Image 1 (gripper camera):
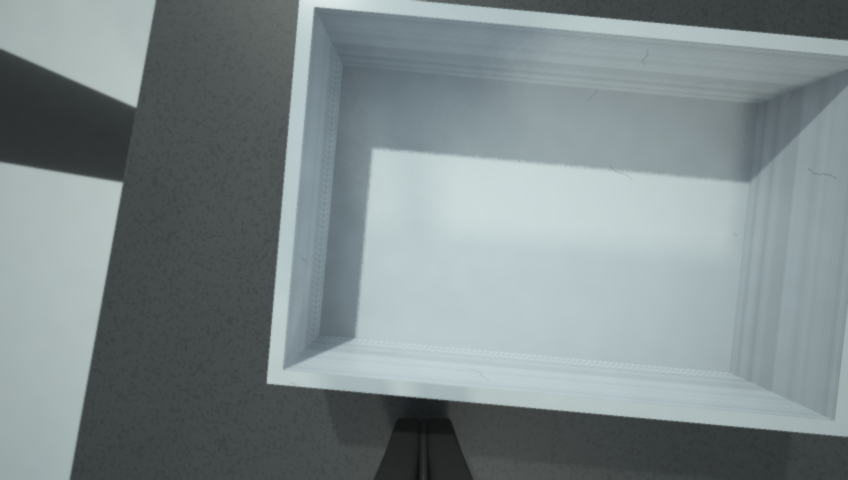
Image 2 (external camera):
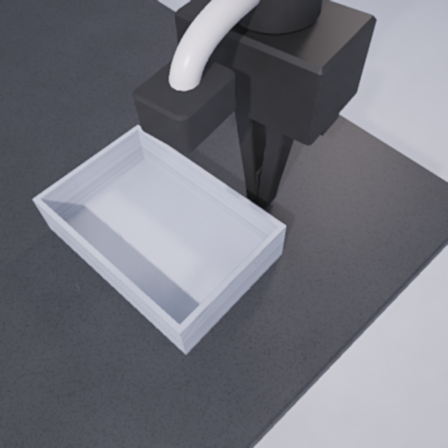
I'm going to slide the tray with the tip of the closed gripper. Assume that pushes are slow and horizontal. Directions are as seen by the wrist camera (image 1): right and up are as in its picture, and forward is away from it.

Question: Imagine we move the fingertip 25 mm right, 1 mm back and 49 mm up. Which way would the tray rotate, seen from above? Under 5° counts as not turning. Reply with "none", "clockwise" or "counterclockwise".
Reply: none

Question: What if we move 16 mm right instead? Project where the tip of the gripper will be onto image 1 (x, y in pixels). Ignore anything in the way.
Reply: (468, 441)

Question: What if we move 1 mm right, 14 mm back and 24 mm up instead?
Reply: (425, 389)

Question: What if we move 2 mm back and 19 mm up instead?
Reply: (423, 390)

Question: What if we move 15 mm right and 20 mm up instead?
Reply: (464, 383)

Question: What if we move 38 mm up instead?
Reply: (422, 333)
